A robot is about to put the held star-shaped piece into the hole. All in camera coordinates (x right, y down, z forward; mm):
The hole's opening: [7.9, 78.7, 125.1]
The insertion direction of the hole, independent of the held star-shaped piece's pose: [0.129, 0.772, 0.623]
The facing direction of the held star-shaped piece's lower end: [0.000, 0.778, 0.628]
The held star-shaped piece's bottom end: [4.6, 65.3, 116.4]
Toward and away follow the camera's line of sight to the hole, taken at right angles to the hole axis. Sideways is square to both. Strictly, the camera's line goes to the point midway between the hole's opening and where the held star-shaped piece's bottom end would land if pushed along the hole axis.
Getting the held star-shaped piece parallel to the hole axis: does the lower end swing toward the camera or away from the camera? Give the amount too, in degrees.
2° toward
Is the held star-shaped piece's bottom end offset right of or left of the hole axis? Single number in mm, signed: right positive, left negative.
-0.8
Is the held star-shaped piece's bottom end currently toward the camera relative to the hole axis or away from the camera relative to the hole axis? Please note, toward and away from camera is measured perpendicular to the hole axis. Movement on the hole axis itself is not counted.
away
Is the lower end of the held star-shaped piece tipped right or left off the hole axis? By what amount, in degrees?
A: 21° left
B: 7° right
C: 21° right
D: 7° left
D
